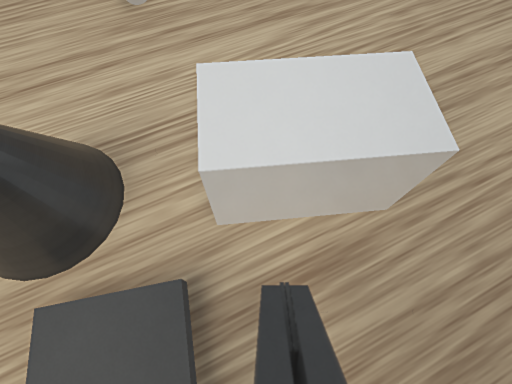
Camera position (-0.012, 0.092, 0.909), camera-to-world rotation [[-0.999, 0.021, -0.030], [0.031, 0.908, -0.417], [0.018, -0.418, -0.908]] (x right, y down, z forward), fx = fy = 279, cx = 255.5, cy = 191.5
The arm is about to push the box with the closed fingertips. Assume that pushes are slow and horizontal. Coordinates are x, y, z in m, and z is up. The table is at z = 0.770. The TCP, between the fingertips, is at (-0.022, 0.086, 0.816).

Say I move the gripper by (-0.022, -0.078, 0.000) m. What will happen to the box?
It slides along with almost no turn.

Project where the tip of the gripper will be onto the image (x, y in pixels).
(321, 104)
